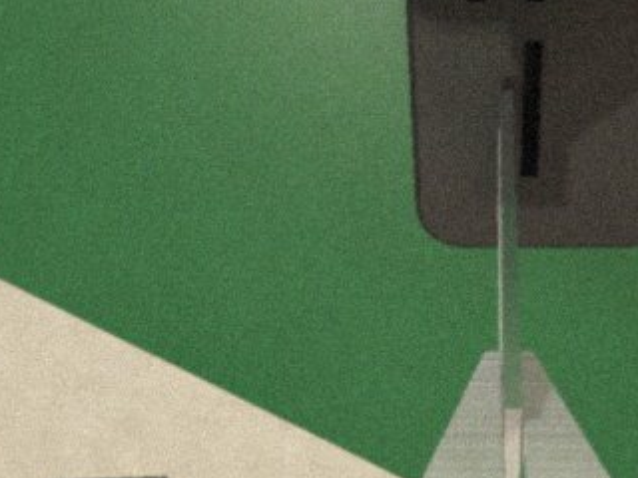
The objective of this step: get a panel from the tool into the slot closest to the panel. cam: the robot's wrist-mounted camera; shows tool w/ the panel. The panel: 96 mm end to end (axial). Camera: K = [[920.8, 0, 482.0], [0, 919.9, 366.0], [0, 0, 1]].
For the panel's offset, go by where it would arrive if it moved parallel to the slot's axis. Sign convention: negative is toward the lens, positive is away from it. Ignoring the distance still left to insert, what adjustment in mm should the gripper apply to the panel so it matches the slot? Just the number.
-7.9
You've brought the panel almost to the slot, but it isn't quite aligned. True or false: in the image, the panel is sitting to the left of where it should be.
True
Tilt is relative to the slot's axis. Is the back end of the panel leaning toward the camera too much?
No
